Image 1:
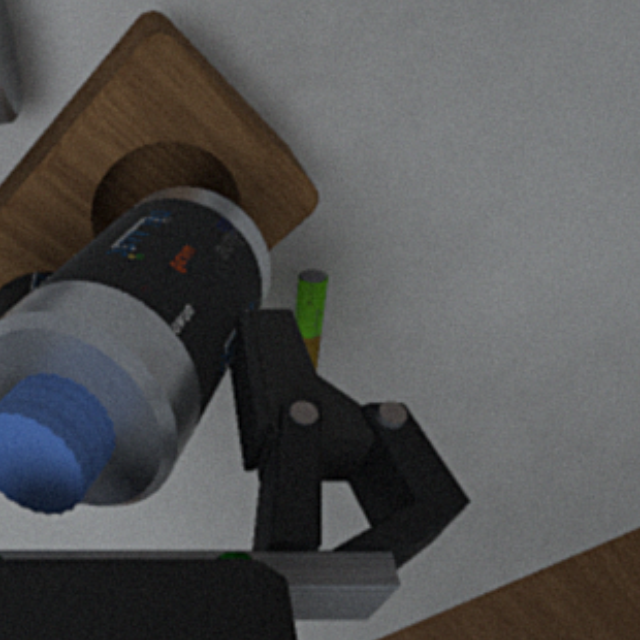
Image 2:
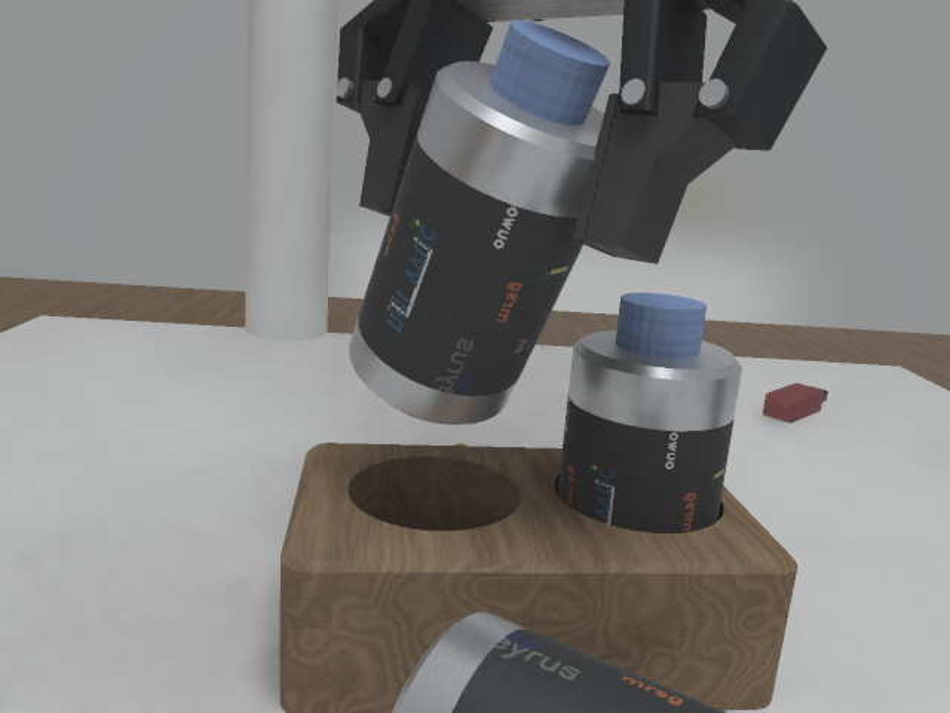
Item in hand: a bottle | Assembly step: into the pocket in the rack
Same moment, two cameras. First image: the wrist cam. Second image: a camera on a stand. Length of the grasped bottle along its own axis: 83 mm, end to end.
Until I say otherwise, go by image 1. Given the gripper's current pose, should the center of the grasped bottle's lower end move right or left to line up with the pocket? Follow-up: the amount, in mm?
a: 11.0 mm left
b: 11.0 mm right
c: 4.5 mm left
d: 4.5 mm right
c
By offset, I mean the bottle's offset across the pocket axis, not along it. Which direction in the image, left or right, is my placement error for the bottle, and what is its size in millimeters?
Right, 4.5 mm
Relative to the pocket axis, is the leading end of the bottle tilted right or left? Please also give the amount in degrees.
Right, 23°
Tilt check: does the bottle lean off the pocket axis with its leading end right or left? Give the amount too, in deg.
Right, 23°
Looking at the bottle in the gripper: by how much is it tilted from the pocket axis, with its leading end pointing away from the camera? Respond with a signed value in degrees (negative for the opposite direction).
9
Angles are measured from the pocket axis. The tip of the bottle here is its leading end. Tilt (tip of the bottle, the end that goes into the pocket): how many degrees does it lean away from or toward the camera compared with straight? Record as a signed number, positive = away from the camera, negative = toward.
9°
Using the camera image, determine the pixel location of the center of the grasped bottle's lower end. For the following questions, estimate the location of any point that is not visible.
(191, 265)
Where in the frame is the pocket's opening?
(165, 216)
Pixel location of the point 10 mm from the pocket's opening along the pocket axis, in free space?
(168, 231)
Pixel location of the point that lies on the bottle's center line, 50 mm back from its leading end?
(111, 363)
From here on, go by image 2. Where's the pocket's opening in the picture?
(435, 489)
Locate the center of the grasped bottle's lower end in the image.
(428, 372)
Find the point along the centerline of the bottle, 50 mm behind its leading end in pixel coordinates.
(500, 194)
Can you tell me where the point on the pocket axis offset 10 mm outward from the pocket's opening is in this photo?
(437, 453)
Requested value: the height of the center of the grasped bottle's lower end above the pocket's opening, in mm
29.9 mm
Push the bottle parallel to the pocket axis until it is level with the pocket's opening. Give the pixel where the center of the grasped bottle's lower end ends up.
(422, 484)
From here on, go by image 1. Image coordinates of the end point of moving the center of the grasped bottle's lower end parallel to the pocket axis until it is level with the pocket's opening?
(181, 216)
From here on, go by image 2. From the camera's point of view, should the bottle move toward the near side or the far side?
Toward the near side.
